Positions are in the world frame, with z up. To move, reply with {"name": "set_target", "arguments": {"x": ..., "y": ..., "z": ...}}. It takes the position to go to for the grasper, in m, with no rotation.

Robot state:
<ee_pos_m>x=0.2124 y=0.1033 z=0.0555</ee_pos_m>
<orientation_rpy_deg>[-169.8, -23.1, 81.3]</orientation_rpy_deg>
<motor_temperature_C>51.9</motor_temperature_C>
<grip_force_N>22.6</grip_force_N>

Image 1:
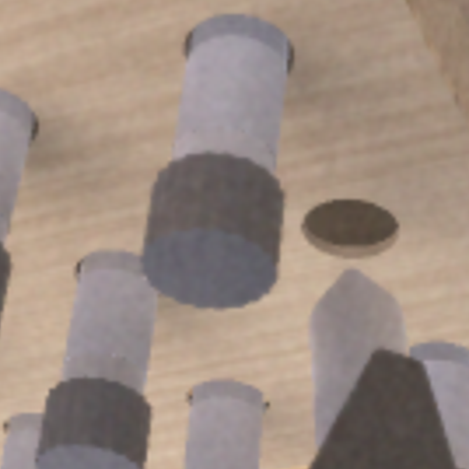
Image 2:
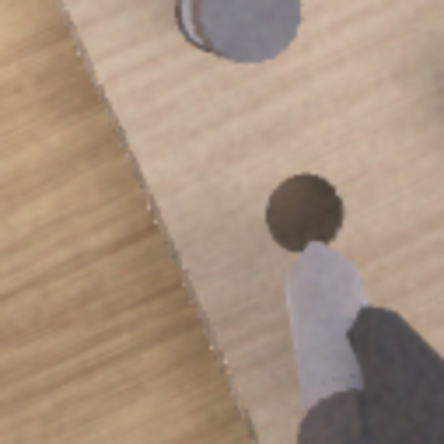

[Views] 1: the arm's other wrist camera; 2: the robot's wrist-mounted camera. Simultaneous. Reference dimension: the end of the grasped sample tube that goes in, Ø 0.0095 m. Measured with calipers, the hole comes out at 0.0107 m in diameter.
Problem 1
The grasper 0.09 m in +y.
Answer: {"name": "set_target", "arguments": {"x": 0.2124, "y": 0.1933, "z": 0.0555}}
